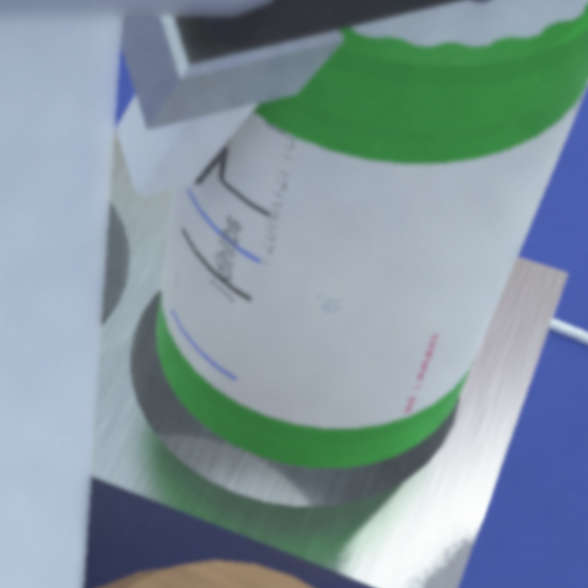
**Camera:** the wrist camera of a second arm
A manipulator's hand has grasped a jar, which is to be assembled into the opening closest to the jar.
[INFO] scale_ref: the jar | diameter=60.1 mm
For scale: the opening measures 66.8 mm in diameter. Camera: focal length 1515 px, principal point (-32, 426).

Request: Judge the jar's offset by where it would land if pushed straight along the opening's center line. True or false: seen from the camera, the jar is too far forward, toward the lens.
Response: True
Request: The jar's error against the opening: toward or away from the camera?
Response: Toward
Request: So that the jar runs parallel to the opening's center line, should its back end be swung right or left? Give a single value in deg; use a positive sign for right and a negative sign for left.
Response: 0
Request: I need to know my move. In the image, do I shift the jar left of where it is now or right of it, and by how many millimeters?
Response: Left of it, 1.8 mm
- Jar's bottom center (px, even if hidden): (308, 346)
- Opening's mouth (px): (293, 367)
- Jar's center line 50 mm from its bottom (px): (354, 167)
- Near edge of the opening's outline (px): (259, 499)
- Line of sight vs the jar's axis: 39°
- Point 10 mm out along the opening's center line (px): (300, 337)
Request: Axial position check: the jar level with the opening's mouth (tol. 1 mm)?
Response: No
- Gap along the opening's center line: 11.0 mm
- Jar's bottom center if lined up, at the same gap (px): (301, 333)
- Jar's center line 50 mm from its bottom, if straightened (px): (354, 166)
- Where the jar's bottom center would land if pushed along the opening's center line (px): (299, 379)
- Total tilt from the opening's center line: 0°
